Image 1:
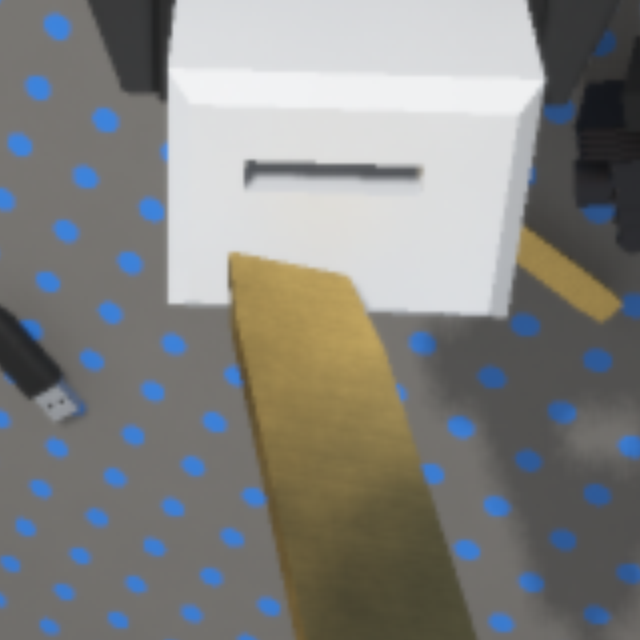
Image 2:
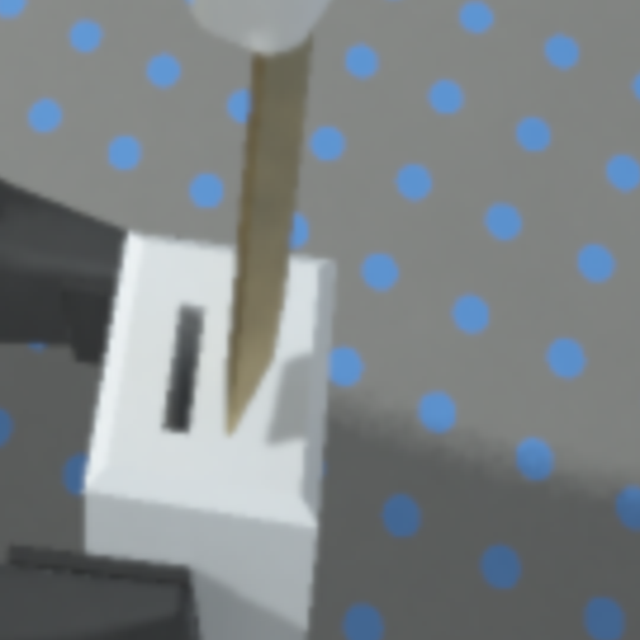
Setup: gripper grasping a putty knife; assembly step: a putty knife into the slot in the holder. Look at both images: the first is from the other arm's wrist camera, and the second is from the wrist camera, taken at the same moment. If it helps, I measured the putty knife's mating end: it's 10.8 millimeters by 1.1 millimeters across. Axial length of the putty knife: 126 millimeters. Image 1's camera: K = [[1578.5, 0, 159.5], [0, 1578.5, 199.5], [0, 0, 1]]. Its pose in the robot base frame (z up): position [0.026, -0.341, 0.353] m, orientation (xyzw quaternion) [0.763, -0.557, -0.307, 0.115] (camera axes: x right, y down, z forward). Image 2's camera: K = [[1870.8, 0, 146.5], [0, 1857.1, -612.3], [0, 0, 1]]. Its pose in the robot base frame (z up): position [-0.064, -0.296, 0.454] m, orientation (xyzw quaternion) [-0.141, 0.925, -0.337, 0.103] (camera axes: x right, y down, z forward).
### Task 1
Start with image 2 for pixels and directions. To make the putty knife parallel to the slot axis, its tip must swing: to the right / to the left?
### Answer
right
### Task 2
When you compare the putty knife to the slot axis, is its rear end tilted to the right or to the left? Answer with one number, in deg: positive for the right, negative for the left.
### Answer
2
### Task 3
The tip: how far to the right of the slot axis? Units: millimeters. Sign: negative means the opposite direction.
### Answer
6
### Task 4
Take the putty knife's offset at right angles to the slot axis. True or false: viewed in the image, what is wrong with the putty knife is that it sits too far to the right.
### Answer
True
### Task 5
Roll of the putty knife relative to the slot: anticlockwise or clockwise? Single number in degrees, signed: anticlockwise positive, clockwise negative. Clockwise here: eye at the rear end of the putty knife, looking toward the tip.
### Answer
-20
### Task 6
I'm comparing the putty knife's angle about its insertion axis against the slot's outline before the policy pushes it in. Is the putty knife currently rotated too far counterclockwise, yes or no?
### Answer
No.
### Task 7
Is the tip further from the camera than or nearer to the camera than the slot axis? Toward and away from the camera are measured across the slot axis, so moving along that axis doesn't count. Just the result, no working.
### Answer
nearer
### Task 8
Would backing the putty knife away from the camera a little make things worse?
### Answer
No
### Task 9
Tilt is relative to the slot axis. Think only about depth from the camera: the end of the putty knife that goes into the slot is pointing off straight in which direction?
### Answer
Toward the camera
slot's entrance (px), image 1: (333, 178)
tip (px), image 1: (288, 266)
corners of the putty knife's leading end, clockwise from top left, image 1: (230, 251), (348, 275), (345, 281), (227, 257)
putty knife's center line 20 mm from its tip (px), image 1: (344, 476)
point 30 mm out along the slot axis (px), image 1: (343, 503)
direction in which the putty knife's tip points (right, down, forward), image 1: [-0.11, -0.61, 0.79]
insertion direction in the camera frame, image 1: [0.07, -0.59, 0.80]
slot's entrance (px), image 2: (184, 366)
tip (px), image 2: (250, 396)
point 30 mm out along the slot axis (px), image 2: (188, 176)
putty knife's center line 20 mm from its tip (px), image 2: (265, 238)
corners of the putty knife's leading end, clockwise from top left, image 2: (268, 356), (273, 359), (231, 437), (225, 434)
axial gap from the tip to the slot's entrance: 2 mm
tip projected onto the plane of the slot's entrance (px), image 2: (249, 406)
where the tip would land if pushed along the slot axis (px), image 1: (288, 250)
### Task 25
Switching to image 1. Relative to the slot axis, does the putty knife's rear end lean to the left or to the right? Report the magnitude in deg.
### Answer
10° right
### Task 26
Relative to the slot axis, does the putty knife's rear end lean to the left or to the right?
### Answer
right
